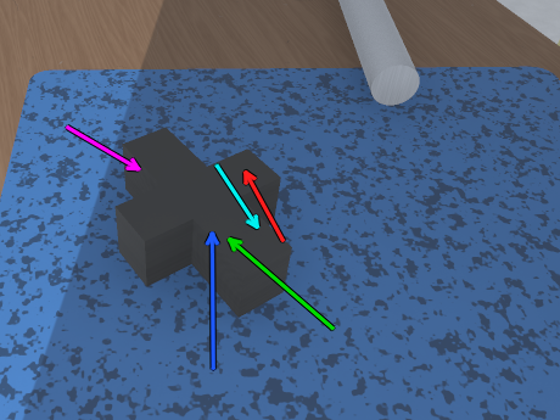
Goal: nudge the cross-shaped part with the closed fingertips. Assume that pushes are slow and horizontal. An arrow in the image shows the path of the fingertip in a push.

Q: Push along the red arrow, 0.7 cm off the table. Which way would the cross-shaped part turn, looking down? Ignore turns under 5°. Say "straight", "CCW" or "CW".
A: CCW
